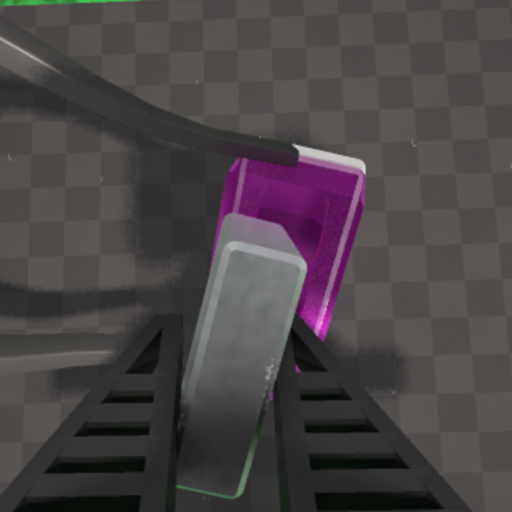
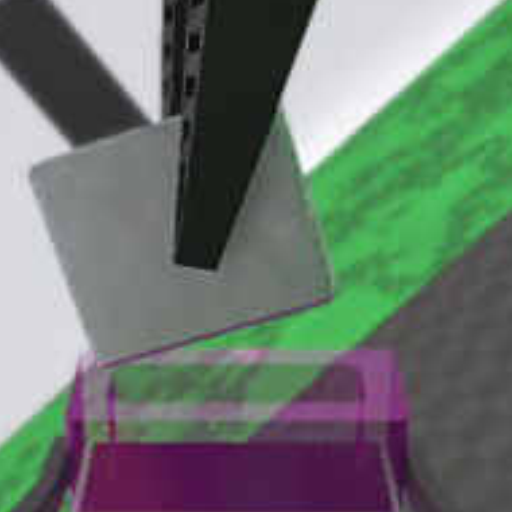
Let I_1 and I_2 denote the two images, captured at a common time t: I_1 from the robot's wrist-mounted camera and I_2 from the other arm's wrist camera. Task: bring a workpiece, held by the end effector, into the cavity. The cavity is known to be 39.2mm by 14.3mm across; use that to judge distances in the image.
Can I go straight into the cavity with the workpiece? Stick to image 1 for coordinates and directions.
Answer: Not yet. Tilt the workpiece's back end 8° left and 19° farther from the camera, pivoting on its leading end. Roll it 3° counterclockwise, as seen from its back end. Shift the workpiece 6.0 mm right and 1.9 mm farther from the camera. Then guide it straight in.
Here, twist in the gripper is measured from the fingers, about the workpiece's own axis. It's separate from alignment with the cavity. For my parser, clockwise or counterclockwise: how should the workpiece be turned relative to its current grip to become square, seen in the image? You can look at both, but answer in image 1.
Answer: counterclockwise
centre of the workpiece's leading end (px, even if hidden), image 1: (231, 312)
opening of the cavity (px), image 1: (268, 300)
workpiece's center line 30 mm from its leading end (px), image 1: (233, 378)
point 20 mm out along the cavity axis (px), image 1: (250, 359)
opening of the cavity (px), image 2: (236, 382)
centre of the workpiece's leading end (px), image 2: (218, 328)
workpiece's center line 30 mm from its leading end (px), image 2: (151, 127)
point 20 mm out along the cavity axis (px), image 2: (236, 259)
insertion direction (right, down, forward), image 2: [0.00, 0.88, 0.47]
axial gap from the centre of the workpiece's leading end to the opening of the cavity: 11.4 mm
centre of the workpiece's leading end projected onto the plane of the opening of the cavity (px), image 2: (219, 399)
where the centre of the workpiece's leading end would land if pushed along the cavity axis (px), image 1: (243, 282)
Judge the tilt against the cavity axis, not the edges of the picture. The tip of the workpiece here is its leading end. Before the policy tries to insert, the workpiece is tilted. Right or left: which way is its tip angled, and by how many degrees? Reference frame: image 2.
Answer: Right, 18 degrees
